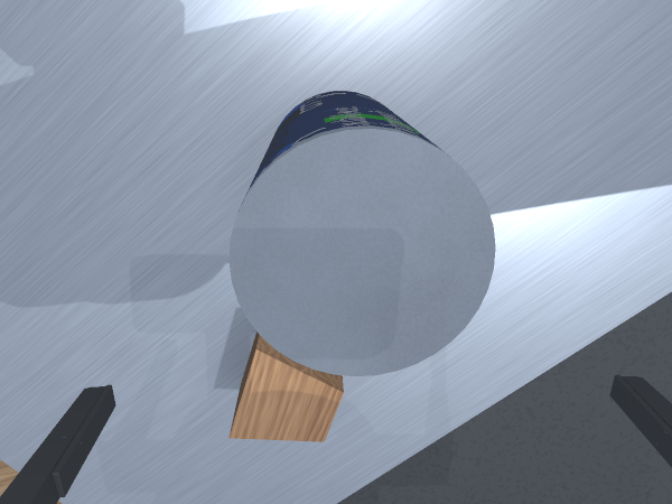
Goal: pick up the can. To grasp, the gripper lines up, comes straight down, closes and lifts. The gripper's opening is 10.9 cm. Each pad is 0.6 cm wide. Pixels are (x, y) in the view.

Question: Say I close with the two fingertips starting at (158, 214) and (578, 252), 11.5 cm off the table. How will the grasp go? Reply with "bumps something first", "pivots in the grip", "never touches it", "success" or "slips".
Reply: success
